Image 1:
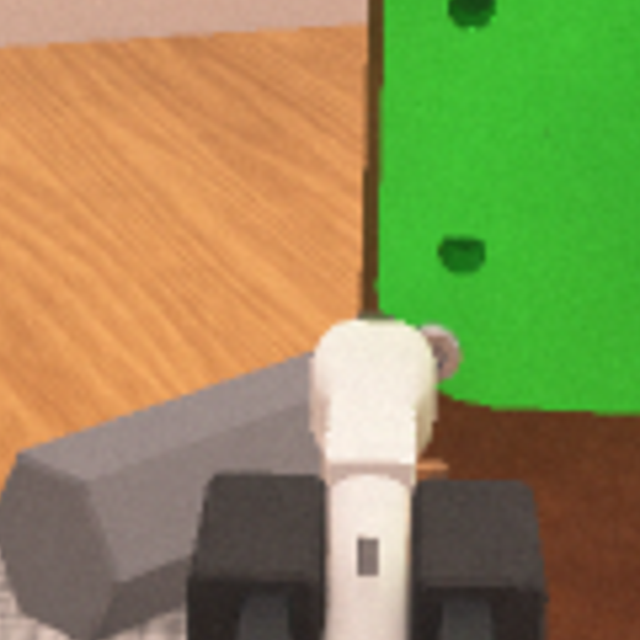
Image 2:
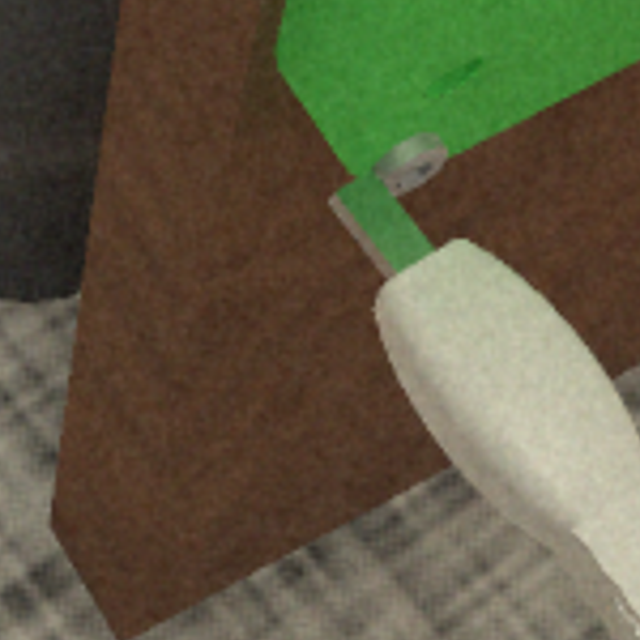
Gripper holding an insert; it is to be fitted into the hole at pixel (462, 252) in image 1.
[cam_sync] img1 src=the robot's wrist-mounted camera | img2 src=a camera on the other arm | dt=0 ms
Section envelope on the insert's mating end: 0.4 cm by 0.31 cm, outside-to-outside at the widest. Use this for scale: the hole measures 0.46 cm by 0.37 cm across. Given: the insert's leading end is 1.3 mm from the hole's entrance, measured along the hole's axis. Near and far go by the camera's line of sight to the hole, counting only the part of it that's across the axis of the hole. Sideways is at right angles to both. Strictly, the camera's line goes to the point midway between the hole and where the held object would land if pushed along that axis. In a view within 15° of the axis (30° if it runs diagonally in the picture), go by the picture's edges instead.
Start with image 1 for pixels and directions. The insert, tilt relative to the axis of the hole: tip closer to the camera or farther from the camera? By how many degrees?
1.1° farther
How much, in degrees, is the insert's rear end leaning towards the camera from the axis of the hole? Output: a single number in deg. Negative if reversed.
1.1
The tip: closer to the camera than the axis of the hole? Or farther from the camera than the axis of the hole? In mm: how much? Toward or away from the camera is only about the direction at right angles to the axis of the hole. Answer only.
8 mm farther
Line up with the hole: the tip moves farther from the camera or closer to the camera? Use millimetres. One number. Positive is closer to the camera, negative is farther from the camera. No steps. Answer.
8
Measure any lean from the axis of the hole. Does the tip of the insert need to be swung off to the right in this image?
Yes.
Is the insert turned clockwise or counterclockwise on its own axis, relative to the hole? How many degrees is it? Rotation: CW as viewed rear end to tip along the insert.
Hard to tell from this view: probably between 19.0° clockwise and 12.0° counterclockwise. I'd look again from closer, or from another side.
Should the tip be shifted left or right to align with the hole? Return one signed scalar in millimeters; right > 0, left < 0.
7
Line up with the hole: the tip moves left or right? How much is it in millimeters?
7 mm right
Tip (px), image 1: [374, 323]
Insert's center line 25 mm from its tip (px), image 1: [372, 418]
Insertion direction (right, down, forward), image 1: [0.08, -0.28, 0.96]
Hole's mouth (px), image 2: [454, 77]
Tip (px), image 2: [351, 187]
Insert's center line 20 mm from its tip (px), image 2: [527, 414]
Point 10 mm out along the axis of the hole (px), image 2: [536, 193]
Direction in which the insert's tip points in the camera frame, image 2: [-0.52, -0.74, 0.42]
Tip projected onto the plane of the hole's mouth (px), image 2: [341, 172]
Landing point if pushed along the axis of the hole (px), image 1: [375, 319]
